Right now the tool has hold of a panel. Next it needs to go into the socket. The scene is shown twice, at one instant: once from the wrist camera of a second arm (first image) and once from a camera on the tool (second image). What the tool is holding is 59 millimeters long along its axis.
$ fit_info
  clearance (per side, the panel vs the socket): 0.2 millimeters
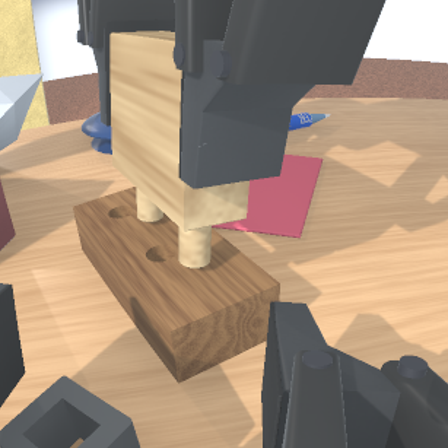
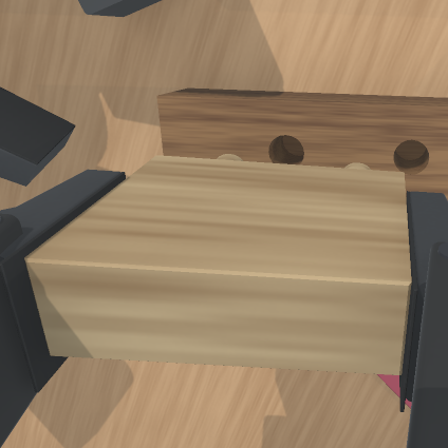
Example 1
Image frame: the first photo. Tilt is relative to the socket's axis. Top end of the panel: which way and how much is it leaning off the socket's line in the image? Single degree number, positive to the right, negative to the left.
5°
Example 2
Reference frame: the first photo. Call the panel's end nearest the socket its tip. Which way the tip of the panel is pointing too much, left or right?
It points too much to the left.
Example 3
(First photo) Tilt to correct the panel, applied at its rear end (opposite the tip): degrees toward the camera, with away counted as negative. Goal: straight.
4°
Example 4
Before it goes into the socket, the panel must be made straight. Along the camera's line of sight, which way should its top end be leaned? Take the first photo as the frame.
Toward the camera
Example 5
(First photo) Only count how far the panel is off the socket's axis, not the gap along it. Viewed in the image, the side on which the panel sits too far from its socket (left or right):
Right
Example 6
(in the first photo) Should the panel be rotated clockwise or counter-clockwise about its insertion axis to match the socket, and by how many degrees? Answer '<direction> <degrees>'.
counter-clockwise 2
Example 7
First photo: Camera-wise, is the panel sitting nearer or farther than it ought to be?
nearer
